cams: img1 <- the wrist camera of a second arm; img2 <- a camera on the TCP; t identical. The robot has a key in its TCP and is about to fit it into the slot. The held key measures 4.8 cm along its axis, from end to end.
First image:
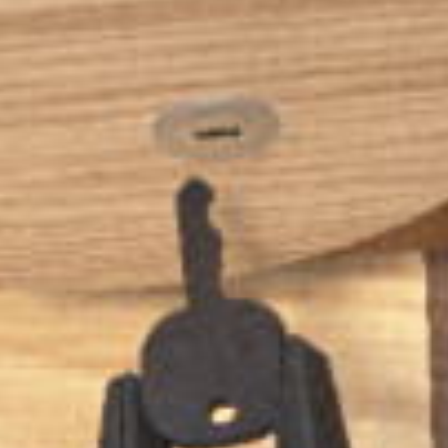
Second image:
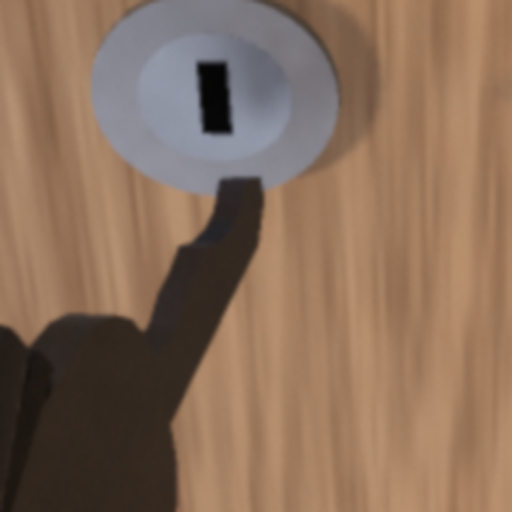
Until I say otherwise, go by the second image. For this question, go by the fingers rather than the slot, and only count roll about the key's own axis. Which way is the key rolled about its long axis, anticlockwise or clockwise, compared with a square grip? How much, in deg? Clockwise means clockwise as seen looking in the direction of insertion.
Clockwise, 18 degrees
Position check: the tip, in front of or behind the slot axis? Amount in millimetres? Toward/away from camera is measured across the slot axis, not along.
Behind, 3.3 mm
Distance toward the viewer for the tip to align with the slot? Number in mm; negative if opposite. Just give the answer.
3.3
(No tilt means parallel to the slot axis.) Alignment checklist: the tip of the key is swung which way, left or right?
right
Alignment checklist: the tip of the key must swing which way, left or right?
left
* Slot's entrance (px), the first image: (216, 133)
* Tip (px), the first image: (194, 181)
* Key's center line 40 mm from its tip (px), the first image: (220, 397)
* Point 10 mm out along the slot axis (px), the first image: (221, 188)
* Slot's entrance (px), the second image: (214, 98)
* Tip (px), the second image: (250, 187)
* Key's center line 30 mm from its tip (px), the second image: (111, 452)
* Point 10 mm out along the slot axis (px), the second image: (196, 170)
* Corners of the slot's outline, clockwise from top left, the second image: (195, 61), (227, 61), (233, 134), (202, 134)
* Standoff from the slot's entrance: 6.6 mm
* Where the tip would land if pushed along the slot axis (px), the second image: (259, 139)
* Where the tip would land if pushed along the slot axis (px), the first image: (191, 145)
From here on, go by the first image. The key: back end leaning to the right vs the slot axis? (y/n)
Yes
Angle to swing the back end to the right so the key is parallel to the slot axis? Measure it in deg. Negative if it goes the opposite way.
-2
